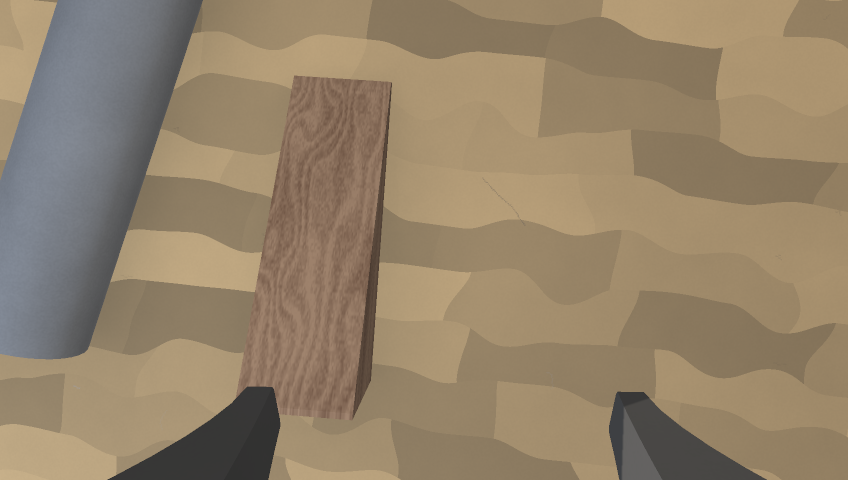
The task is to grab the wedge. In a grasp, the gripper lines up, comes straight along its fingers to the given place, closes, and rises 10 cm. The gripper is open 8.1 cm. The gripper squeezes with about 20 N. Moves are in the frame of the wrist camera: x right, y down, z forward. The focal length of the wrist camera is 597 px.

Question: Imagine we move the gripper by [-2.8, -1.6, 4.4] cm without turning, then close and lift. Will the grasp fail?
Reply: No
